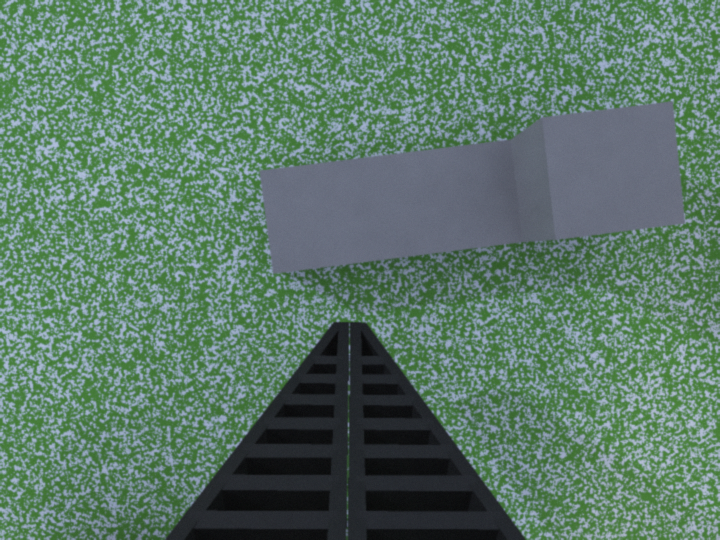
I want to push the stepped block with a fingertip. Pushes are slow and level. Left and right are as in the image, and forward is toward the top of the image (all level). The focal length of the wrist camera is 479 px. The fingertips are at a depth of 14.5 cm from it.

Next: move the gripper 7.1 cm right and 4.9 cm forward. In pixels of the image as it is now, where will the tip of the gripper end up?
(583, 175)

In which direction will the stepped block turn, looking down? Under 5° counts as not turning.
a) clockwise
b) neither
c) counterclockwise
c
